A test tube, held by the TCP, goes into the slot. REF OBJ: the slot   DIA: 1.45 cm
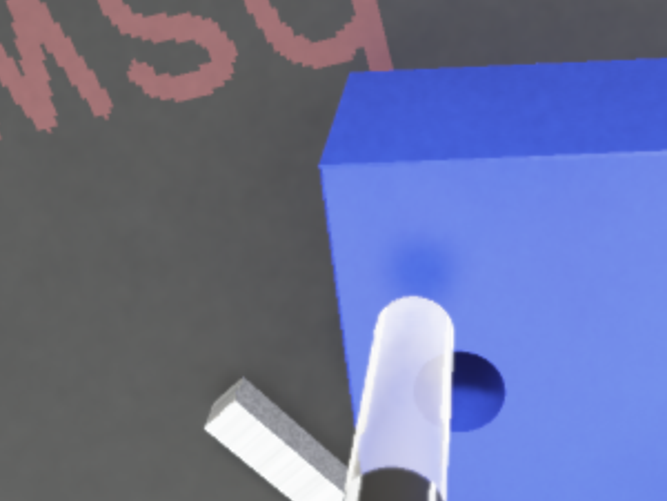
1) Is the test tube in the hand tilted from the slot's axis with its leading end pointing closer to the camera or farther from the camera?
Farther

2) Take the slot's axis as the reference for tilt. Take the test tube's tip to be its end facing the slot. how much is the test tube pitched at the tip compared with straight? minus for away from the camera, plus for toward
-3°

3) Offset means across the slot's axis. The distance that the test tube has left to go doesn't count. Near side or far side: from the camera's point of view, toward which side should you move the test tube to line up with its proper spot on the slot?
Far side

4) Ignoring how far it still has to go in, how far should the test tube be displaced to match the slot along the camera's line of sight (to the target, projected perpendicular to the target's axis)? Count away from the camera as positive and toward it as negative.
+14.7 mm
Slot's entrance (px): [459, 392]
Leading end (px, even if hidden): [414, 331]
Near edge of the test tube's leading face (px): [416, 297]
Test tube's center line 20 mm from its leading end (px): [406, 398]
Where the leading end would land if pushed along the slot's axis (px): [417, 301]
